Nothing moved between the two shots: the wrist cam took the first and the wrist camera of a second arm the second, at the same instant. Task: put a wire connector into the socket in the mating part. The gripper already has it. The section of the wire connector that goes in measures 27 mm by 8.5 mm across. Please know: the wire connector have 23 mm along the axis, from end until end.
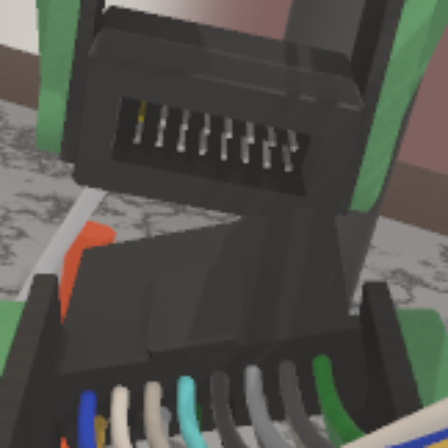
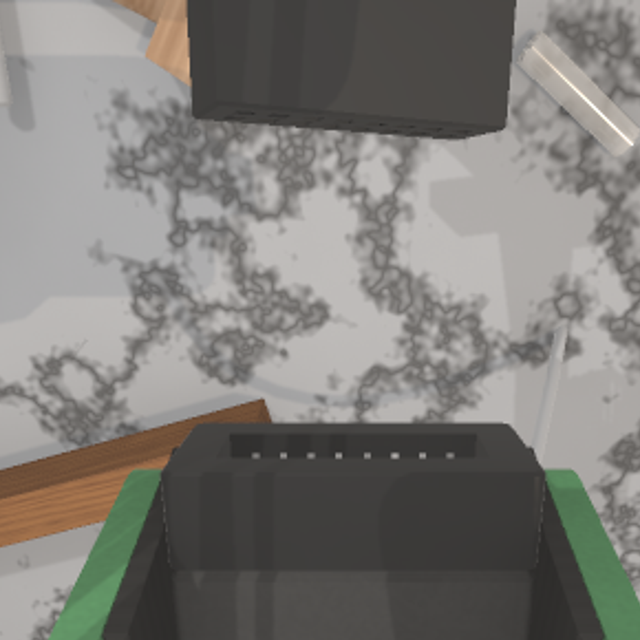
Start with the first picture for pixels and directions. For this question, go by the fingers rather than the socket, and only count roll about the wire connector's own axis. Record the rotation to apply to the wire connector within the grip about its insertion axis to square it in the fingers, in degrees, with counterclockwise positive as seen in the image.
-13°

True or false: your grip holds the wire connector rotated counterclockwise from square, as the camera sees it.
True

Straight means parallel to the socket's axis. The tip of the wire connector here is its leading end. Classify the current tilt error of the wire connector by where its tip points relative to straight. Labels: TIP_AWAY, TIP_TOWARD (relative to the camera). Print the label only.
TIP_TOWARD

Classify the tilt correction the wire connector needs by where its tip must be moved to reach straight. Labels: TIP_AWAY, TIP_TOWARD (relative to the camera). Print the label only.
TIP_AWAY

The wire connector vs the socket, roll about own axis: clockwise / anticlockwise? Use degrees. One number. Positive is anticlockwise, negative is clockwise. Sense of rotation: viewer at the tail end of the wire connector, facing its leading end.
24

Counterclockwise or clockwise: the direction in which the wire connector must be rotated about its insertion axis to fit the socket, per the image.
clockwise
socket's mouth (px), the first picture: [215, 148]
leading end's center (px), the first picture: [213, 259]
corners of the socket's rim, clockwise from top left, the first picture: [119, 96], [323, 137], [306, 197], [109, 159]
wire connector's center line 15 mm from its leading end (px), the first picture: [209, 340]
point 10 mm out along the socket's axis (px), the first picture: [215, 180]
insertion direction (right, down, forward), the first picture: [0.03, -0.60, 0.80]
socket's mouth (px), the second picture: [353, 444]
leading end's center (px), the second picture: [353, 125]
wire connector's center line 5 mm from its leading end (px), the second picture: [353, 60]
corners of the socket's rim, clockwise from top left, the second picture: [229, 433], [476, 433], [490, 457], [215, 457]
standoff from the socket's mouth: 29.7 mm
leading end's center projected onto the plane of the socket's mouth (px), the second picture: [353, 444]
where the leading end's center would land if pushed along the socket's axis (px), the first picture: [215, 149]
